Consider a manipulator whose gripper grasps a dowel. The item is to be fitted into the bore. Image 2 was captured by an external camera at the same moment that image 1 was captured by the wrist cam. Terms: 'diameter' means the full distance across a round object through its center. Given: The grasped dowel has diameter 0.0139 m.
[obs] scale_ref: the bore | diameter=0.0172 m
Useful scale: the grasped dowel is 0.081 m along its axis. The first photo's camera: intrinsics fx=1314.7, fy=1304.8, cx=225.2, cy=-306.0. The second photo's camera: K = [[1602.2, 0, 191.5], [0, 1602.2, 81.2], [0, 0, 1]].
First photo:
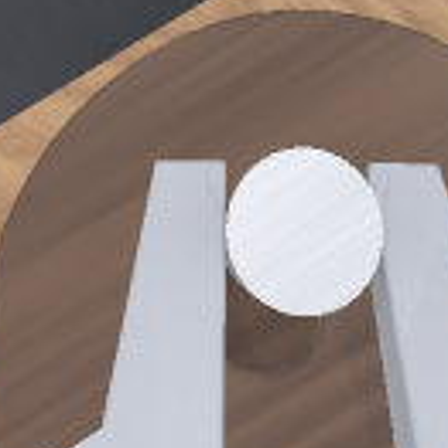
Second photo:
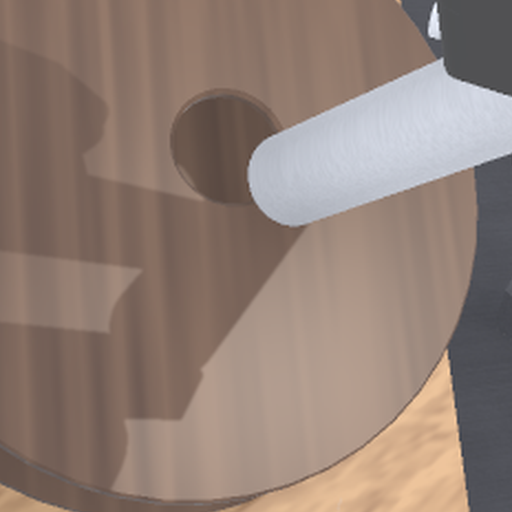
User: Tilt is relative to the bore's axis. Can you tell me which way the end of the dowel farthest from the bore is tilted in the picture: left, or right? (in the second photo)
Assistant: Right

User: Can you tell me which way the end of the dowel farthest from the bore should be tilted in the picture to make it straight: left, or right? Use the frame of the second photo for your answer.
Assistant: Left

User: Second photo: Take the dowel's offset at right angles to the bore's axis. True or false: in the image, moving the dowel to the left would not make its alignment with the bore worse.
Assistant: True

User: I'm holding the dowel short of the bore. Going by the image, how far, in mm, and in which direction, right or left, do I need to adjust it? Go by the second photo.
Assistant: 8.3 mm, left

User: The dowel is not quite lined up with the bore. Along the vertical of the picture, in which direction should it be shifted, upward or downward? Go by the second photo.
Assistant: Upward

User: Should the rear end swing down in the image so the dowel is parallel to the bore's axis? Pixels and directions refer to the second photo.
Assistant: no

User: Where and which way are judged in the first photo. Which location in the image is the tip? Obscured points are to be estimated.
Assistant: [270, 243]

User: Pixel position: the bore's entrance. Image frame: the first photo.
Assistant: [262, 311]

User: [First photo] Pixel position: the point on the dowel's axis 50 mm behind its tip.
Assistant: [287, 236]

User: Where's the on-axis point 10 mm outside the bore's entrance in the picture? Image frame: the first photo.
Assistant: [264, 328]

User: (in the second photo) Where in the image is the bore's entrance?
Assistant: [229, 146]

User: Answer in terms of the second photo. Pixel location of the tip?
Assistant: [289, 179]

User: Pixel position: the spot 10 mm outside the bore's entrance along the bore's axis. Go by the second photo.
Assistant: [251, 124]

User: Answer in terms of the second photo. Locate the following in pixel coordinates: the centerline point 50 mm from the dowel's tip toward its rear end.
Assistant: [490, 99]

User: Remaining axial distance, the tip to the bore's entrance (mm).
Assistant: 2.9 mm

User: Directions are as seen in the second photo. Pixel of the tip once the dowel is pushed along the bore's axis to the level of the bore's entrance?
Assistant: [283, 185]

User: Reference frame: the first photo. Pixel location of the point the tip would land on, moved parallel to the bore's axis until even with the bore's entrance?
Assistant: [269, 240]

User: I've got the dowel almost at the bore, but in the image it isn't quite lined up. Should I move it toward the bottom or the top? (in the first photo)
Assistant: bottom

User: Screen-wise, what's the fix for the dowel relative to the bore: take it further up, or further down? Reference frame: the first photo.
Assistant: Take it further down on the screen.

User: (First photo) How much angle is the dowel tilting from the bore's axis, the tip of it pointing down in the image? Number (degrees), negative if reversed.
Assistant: 10

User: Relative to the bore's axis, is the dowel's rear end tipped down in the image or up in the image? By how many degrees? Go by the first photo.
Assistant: up, 10°
